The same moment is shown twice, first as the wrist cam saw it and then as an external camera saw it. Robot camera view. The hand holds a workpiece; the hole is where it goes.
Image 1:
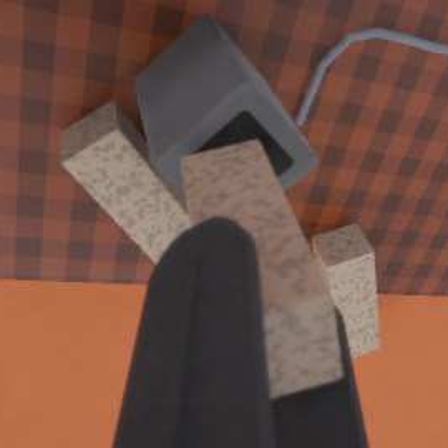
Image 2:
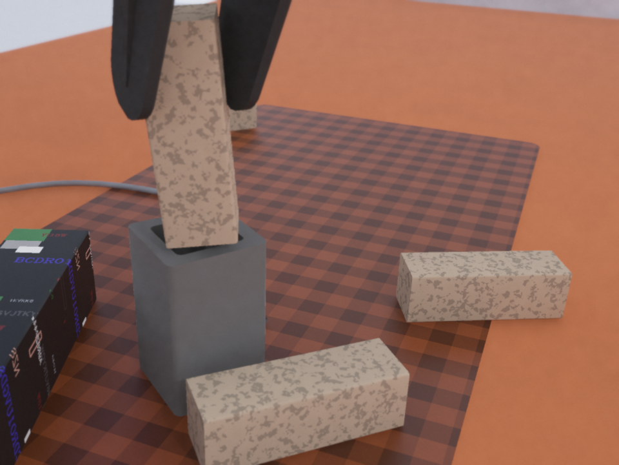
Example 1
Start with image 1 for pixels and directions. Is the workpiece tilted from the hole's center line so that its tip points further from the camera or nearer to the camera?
Further
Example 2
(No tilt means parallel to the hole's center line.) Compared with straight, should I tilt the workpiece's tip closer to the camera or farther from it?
Closer to the camera.
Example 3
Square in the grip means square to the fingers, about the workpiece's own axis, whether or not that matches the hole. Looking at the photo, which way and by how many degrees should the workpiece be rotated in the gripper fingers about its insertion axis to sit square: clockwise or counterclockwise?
counterclockwise, 29°
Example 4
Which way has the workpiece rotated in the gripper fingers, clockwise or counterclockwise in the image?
Clockwise
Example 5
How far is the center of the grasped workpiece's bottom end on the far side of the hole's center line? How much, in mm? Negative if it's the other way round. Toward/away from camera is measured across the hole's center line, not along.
2
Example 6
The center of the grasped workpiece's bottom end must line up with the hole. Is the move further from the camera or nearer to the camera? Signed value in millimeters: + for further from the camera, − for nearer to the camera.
-2
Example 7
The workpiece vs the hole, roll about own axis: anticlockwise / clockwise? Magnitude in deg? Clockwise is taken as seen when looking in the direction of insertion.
29° clockwise
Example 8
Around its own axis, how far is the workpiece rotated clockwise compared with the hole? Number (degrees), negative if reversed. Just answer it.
29
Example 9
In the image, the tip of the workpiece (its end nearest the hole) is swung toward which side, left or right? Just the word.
right
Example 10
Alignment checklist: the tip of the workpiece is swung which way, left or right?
right
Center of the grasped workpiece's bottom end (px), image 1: (228, 184)
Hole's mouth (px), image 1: (239, 164)
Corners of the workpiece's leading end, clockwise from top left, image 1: (178, 158), (259, 138), (272, 208), (198, 226)
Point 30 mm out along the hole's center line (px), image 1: (270, 231)
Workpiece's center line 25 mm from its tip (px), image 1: (244, 236)
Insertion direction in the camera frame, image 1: [-0.29, -0.62, 0.73]
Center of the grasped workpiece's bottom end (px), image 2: (203, 228)
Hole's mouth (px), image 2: (196, 233)
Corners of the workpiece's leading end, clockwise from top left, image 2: (172, 215), (238, 210), (237, 243), (165, 248)
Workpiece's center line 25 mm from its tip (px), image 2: (193, 150)
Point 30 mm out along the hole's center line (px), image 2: (193, 139)
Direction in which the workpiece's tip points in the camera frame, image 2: [0.04, 0.87, 0.49]
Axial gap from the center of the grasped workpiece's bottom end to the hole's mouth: 4 mm
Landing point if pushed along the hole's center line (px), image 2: (204, 239)
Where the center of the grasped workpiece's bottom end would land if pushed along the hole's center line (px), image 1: (225, 177)
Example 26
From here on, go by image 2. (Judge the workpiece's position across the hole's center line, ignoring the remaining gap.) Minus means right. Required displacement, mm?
2 mm
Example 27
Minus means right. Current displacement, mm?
-2 mm
